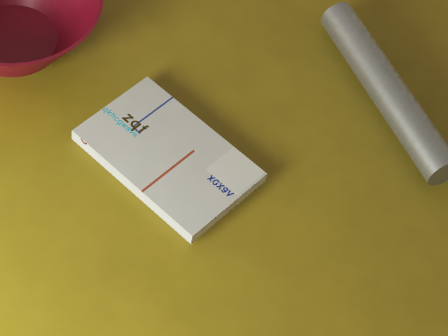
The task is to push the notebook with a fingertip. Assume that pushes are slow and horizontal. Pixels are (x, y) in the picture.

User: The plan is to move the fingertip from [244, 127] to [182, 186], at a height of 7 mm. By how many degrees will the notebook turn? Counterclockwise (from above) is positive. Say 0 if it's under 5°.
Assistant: -35
